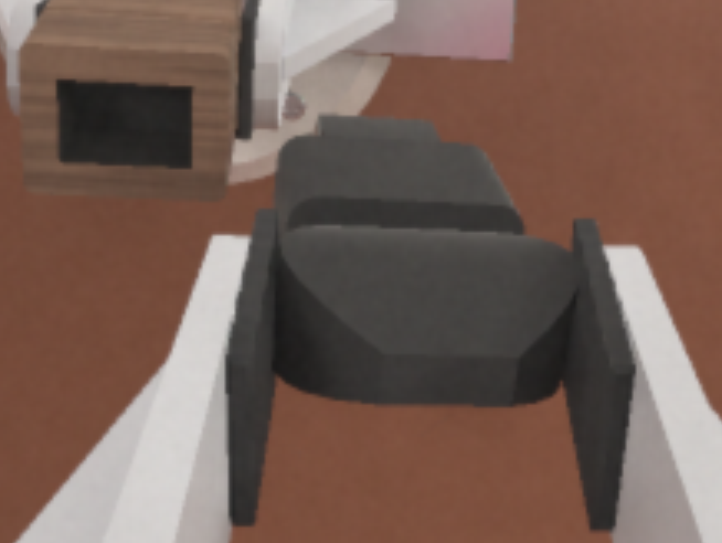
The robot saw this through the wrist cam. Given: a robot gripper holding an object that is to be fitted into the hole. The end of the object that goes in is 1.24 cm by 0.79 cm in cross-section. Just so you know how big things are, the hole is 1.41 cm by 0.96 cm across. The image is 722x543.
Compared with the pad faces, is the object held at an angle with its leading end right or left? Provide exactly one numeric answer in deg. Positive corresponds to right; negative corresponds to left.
-8
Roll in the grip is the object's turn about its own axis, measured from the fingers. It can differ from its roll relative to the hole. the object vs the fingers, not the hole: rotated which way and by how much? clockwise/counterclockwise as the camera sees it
clockwise, 4°
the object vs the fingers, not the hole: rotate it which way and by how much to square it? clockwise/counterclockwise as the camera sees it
counterclockwise, 4°
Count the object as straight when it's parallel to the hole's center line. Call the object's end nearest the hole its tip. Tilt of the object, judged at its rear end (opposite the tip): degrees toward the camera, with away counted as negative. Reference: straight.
3°
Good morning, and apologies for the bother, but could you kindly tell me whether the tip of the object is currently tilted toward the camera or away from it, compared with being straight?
Away
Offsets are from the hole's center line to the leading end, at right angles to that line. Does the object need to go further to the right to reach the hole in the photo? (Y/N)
N
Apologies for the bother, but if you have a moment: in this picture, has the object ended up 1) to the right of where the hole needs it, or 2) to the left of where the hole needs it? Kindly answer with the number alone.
1
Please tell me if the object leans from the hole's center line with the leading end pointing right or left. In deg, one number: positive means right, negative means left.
-5
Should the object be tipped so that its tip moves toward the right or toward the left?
Its tip should move toward the right.
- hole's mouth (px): (125, 125)
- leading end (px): (370, 149)
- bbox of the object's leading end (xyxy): [313, 113, 427, 184]
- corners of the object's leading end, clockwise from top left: (319, 113), (427, 120), (419, 184), (313, 178)
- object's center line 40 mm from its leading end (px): (430, 325)
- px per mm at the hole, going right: 9.6
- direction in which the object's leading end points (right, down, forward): [-0.18, -0.37, 0.91]
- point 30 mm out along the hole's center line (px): (78, 259)
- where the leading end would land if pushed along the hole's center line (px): (370, 146)
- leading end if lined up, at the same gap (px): (124, 128)
